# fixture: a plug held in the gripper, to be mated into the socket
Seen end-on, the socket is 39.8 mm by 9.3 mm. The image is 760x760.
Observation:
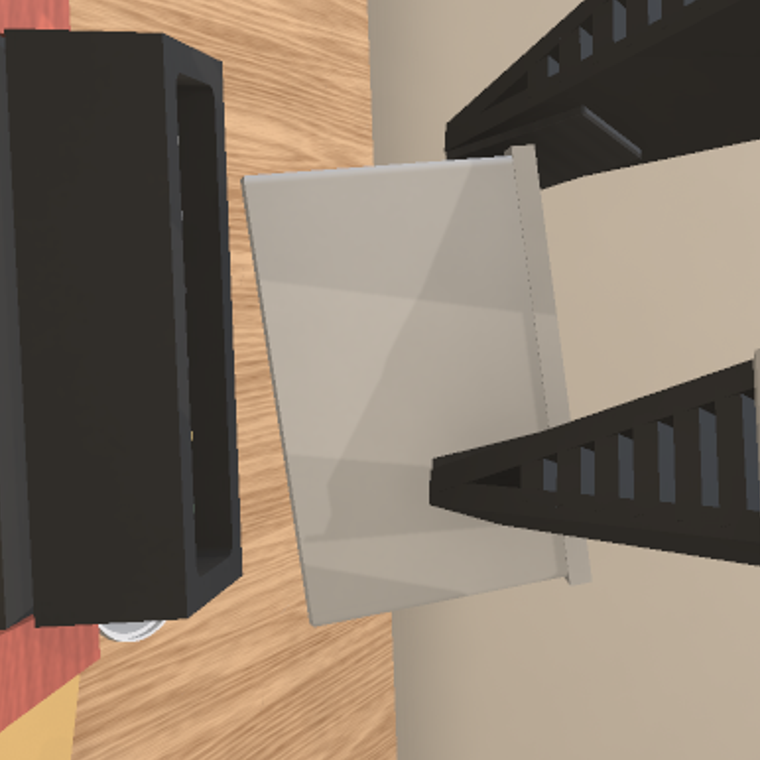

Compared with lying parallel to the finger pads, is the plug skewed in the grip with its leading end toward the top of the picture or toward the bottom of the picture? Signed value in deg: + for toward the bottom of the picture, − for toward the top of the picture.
+10

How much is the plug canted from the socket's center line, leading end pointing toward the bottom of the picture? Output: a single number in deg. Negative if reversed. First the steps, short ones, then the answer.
Leading end at x=278, y=402
20 mm back along its center line: x=514, y=369
If it were straight, that would be at x=516, y=396
The difference has a component of 25.8 px toward the top of the picture
At about 10.86 px/mm, that's 25.8 / 10.86 = 2.4 mm
Its back end leans asin(2.4 / 20) = 7° that way, so its leading end points toward the bottom of the picture
So: +7

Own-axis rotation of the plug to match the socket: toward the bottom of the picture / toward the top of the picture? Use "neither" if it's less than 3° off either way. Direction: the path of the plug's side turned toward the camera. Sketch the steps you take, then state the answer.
Across its leading end, its midline runs from x=243, y=178 to x=311, y=617
Matched to the socket, that would run from x=243, y=178 to x=311, y=618
So it's rolled about 0°
So: neither

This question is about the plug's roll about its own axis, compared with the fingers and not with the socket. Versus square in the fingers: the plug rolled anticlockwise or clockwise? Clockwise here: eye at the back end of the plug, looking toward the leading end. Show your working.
Across its leading end, its midline runs from x=243, y=178 to x=311, y=617
Square in the fingers, that would run from x=253, y=205 to x=305, y=620
So it's rolled about 26° anticlockwise
So: anticlockwise

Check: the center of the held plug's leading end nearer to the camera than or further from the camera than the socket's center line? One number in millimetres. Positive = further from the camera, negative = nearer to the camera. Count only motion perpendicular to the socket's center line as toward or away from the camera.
+7.1

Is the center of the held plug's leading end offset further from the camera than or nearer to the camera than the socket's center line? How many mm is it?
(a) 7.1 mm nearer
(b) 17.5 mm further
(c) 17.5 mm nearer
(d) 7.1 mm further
d

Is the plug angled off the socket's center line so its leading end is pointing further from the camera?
no

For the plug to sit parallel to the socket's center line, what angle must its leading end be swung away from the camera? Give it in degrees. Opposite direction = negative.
+11
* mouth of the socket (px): x=205, y=325
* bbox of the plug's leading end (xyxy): [239, 175, 313, 630]
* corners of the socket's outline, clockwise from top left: x=175, y=70, x=214, y=86, x=233, y=554, x=196, y=579
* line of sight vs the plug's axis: 87°
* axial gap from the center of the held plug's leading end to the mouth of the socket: 3.5 mm
